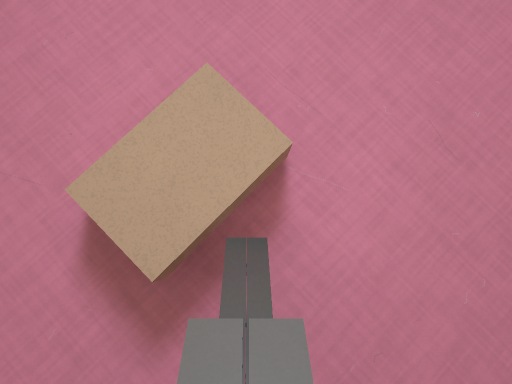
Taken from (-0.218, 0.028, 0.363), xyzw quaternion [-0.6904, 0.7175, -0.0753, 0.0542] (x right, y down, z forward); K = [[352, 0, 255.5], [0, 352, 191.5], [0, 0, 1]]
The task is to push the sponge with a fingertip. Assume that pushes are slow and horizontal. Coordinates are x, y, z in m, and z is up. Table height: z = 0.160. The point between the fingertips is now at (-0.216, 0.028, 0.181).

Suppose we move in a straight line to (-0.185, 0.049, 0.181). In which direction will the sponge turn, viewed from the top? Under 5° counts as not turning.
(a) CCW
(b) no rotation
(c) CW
b

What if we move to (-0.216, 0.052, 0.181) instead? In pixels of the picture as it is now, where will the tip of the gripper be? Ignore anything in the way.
(200, 254)

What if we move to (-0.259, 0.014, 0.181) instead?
(279, 341)
